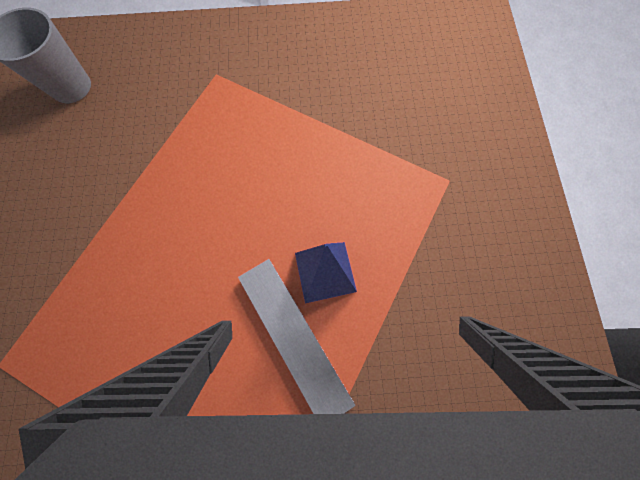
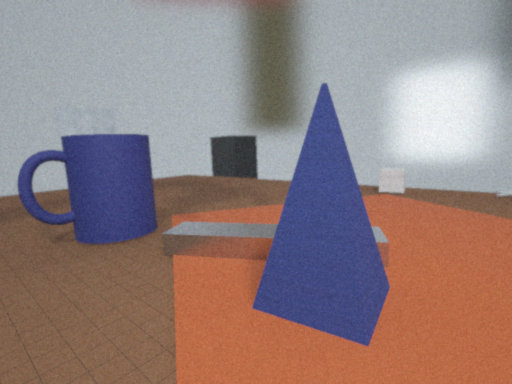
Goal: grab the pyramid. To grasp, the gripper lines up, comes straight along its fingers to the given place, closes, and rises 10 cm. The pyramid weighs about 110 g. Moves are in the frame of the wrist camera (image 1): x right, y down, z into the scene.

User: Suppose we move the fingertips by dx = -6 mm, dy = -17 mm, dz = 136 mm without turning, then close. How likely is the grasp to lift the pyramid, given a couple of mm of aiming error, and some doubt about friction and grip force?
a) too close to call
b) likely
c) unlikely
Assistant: c

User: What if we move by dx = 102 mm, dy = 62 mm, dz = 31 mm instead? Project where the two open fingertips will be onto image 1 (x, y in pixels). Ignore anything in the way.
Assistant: [433, 428] and [623, 426]

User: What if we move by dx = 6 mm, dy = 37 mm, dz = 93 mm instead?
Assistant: [274, 346] and [415, 343]
